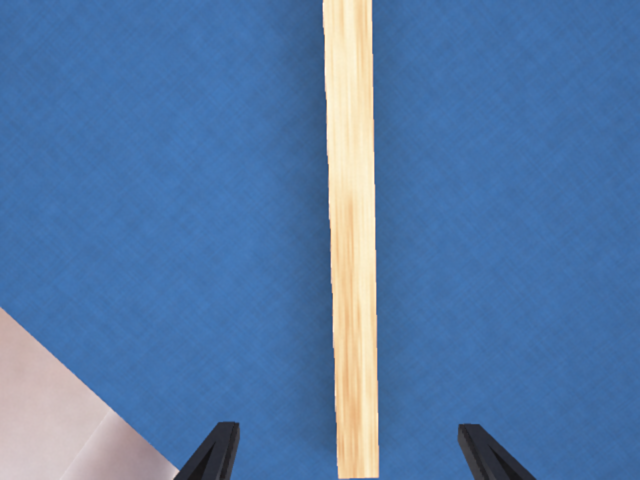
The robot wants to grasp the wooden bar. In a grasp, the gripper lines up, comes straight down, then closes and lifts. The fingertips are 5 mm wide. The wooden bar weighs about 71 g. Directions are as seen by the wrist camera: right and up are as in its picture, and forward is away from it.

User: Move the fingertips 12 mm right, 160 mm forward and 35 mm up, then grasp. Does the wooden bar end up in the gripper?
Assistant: Yes

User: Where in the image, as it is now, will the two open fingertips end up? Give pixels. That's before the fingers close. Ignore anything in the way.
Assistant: [305, 263] and [407, 264]

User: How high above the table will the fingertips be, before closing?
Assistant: 6 mm

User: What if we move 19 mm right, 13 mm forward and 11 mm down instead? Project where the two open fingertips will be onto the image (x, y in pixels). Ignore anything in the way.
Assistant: [318, 455] and [517, 456]

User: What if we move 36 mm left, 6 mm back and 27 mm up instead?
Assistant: [82, 324] and [310, 327]

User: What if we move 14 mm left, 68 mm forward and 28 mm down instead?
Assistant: [227, 446] and [375, 447]

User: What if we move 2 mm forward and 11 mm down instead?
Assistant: [240, 473] and [455, 474]

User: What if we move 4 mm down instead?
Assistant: [239, 444] and [457, 446]

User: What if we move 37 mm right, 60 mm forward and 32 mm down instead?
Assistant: [368, 466] and [521, 467]
